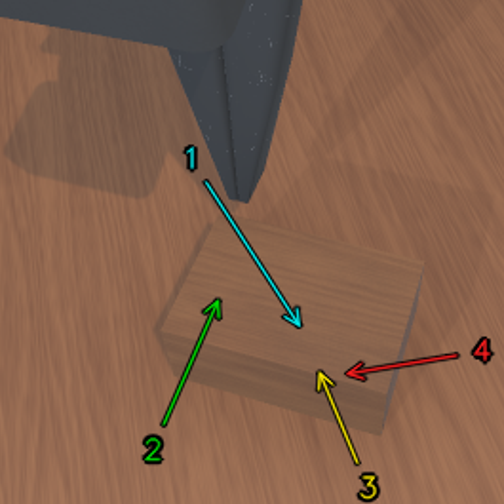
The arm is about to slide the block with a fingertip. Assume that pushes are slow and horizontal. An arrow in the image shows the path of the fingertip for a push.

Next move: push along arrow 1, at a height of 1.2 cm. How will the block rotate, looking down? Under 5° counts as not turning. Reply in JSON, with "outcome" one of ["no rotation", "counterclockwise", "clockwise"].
{"outcome": "counterclockwise"}
